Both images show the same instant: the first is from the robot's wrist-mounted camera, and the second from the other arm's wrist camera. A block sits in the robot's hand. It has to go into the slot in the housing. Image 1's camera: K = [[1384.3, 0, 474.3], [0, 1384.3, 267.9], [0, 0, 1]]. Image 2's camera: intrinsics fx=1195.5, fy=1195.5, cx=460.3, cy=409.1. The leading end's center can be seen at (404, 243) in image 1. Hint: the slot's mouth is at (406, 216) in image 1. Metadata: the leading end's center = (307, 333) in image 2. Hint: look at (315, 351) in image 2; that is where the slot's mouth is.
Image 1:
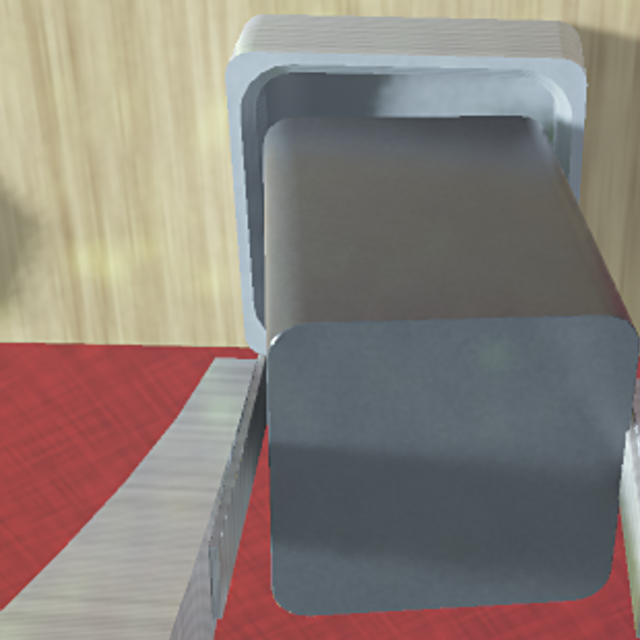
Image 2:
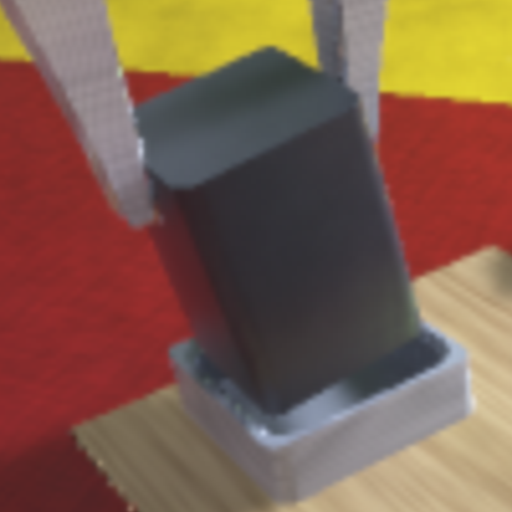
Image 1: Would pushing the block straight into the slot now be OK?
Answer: Not yet. Swing the block's rear end 8 degrees left, pivoting on its leading end. Move the block 3 mm to the near side. Then slide it straight in.
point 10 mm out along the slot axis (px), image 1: (403, 248)
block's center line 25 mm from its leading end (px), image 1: (421, 329)
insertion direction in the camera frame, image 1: [0.01, -0.50, 0.87]
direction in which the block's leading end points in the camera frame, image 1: [-0.14, -0.48, 0.86]
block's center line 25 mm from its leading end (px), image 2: (276, 244)
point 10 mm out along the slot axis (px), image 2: (308, 314)
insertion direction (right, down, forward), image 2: [0.08, 0.81, 0.59]
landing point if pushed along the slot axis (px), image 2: (310, 346)
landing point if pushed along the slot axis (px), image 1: (405, 232)
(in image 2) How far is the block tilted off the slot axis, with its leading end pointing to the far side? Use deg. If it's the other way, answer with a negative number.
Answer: 5
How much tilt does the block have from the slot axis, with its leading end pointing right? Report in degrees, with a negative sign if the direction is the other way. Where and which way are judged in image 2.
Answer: 7
